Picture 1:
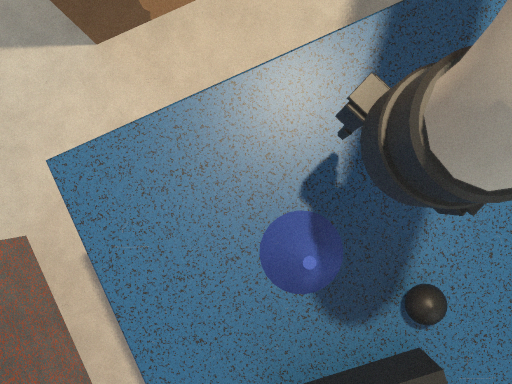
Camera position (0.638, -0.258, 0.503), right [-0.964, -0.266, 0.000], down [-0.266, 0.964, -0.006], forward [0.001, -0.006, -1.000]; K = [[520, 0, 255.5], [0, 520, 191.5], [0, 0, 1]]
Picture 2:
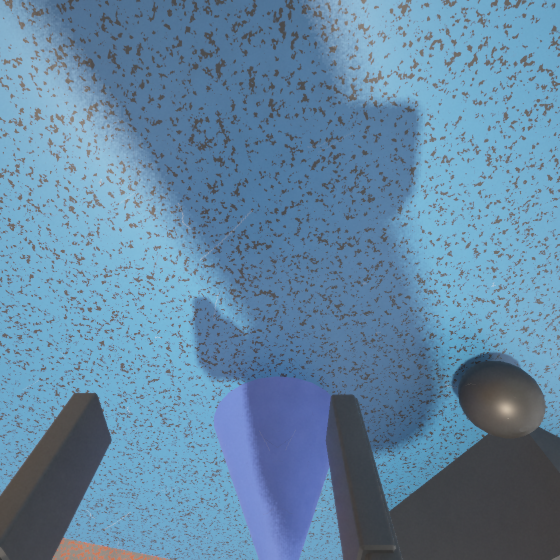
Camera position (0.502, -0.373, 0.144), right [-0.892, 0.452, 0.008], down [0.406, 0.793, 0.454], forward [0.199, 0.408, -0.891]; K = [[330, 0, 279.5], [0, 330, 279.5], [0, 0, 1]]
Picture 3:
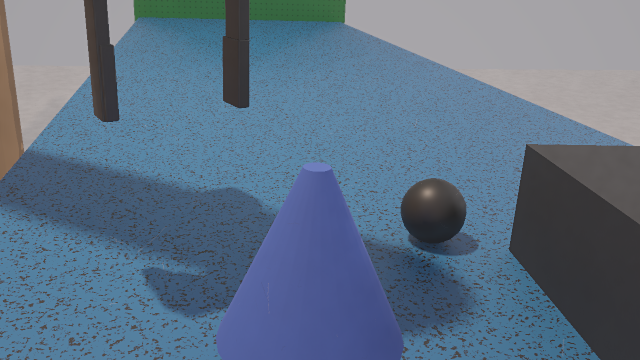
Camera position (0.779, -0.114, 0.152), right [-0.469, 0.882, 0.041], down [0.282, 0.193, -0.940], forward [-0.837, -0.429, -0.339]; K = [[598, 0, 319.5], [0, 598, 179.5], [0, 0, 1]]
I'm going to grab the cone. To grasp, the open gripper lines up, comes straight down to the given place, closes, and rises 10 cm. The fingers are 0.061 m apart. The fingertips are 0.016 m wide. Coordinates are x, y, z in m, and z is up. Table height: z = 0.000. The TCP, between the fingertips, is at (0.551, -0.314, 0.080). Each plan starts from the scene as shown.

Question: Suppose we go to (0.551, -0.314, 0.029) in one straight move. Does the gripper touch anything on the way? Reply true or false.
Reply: false

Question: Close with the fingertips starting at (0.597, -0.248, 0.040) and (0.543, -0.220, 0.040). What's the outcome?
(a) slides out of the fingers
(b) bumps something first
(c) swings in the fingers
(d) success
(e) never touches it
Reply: a

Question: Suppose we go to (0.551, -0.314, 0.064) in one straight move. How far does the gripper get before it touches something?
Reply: All the way
